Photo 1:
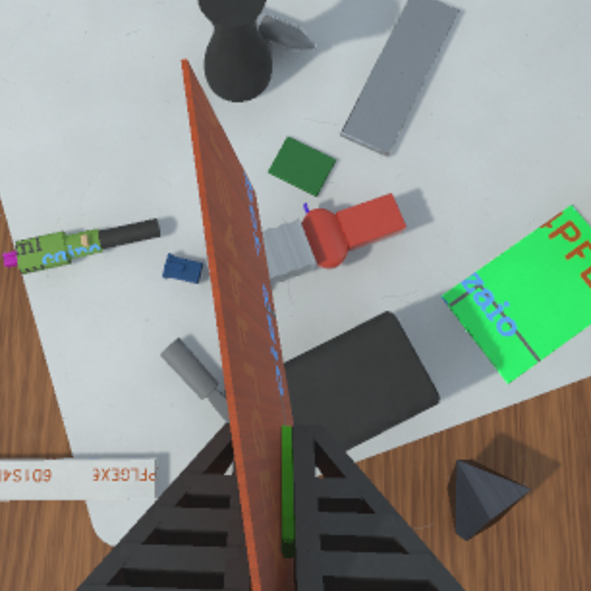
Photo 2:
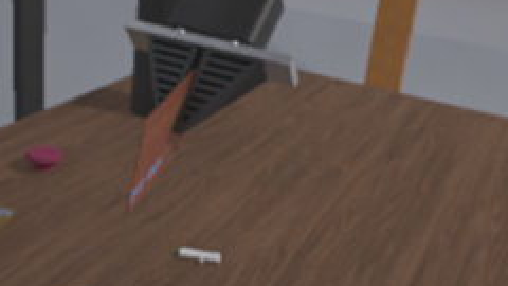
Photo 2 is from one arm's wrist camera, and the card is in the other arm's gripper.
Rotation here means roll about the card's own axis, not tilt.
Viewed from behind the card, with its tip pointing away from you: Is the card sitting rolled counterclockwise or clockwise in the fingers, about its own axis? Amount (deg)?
Counterclockwise, 8.5°
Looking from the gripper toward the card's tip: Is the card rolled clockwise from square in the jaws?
No
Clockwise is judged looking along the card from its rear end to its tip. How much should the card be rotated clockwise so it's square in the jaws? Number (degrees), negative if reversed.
8.5
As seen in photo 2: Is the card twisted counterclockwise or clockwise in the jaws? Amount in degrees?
Clockwise, 8.5°
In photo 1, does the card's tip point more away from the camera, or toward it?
Away
